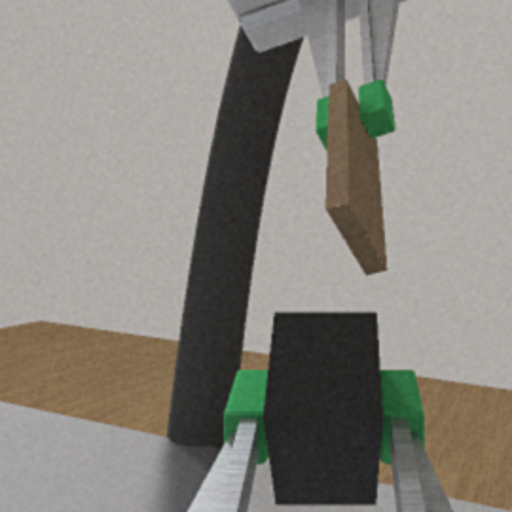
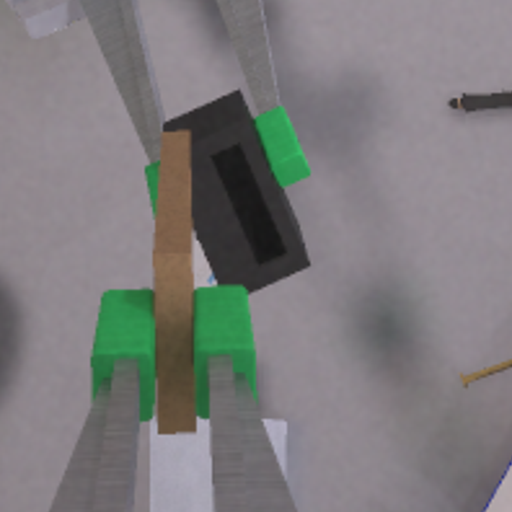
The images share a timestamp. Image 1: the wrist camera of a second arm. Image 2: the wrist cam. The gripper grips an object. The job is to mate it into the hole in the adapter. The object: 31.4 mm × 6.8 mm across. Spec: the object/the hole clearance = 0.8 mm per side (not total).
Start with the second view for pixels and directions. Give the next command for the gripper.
Twist the object 22° counterclockwise, as seen from its tail end. Move the object 18 mm right and 15 mm farther from the camera. Then guide it straight in.
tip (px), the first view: (357, 241)
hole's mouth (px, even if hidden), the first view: (312, 360)
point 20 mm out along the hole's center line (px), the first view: (315, 293)
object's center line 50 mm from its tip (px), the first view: (354, 126)
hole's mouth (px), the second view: (248, 205)
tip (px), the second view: (177, 194)
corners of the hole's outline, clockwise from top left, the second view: (211, 157), (238, 144), (286, 254), (258, 266)
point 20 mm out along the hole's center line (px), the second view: (255, 243)
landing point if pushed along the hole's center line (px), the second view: (178, 156)
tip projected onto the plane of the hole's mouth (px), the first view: (359, 316)
